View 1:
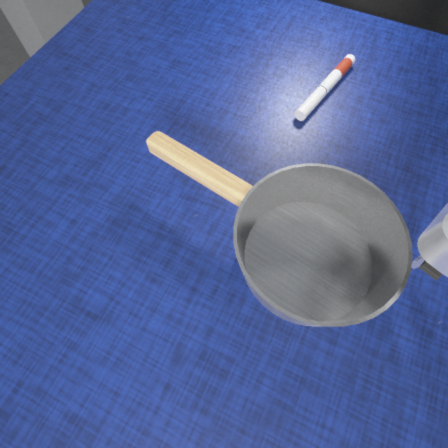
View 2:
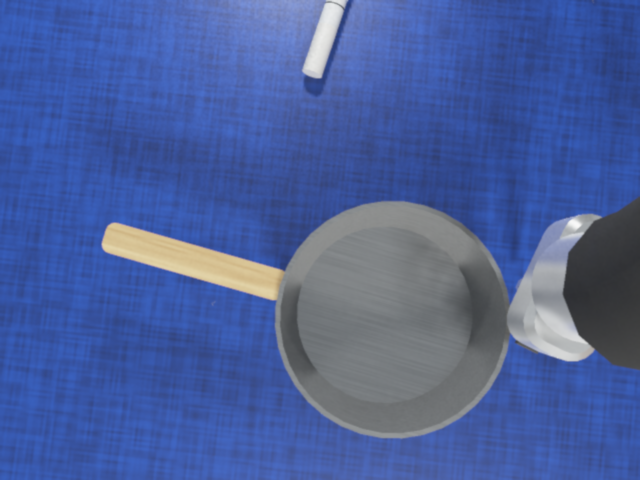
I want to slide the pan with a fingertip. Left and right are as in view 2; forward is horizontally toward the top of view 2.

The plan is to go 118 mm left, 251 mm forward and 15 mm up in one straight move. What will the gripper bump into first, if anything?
Nothing
